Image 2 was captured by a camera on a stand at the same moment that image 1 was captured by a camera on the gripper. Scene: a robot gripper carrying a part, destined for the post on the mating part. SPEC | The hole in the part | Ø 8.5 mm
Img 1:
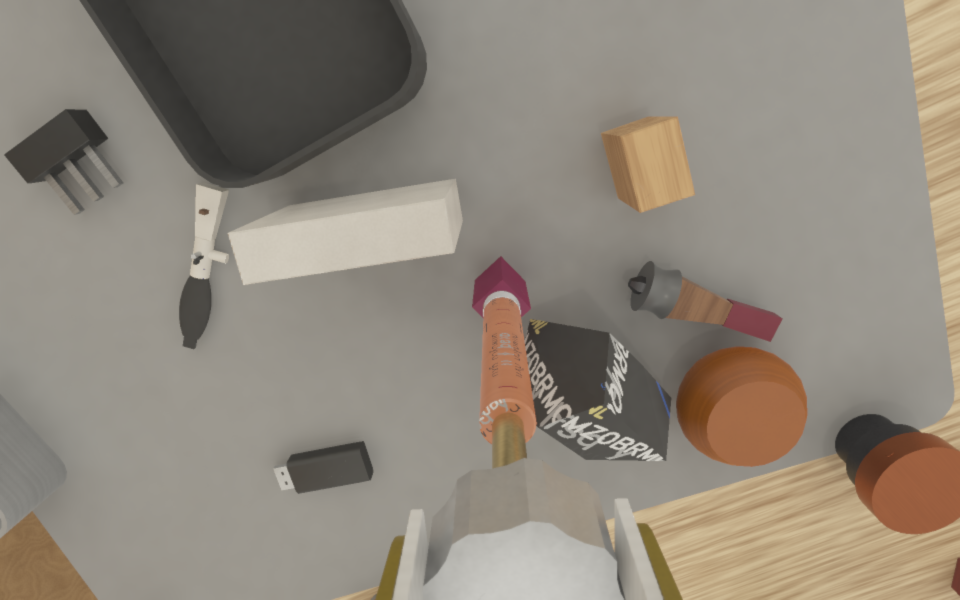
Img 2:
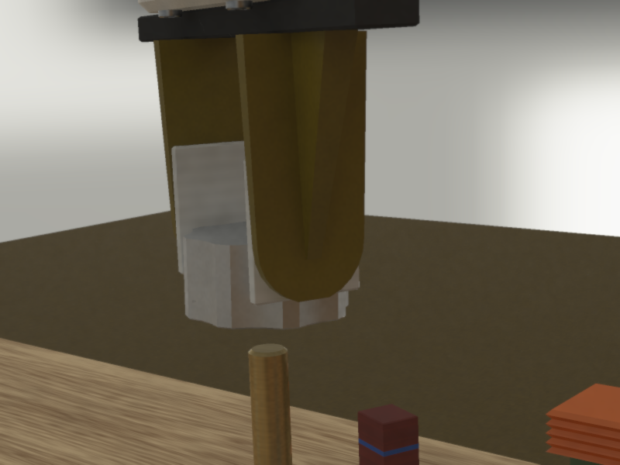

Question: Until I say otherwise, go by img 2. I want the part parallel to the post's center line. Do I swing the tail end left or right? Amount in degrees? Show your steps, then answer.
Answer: Leading end at x=268, y=310
10 mm back along its center line: x=267, y=263
If it were straight, that would be at x=265, y=264
The difference has a component of 1.2 px right
At about 4.82 px/mm, that's 1.2 / 4.82 = 0.2 mm
Its tail end leans asin(0.2 / 10) = 1° that way, so its leading end points left
So: 1° left
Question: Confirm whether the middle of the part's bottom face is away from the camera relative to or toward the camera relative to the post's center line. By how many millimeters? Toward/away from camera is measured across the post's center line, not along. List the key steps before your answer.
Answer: Img 2: leading end at x=268, y=310, post at x=267, y=348
Img 1: leading end at x=519, y=531, post at x=511, y=502
Let g be the gap along the axis, d the offset away from img 2's camera, and s the offset to the right in img 2
s ≈ 0.4 mm
In img 2 it looks 7.7 mm out along the axis: 0.96 g + 0.27 d = 7.7
In img 1 it looks 1.2 mm across the axis (right is positive): 0.91 d - 0.42 s = 1.2
Solving: g = 7.6 mm, d = 1.5 mm
So: 1.5 mm away
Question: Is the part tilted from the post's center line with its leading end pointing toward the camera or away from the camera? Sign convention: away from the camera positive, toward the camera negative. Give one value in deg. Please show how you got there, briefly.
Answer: If it were straight, the part would be seen about 76° from end-on
It's seen about 77° from end-on
Its tail end leans 77 - 76 = 1° away from the camera, so its leading end points toward the camera
So: -1
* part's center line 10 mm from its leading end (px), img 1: x=522, y=572
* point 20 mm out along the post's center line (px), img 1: x=515, y=577
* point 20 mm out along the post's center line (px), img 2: x=263, y=254
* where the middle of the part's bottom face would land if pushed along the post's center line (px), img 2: x=269, y=346
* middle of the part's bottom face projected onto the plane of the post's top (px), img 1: x=518, y=506
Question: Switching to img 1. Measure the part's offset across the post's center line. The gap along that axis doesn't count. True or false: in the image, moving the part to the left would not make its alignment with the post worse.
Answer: True
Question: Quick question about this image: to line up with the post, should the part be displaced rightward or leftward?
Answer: It should be displaced leftward.
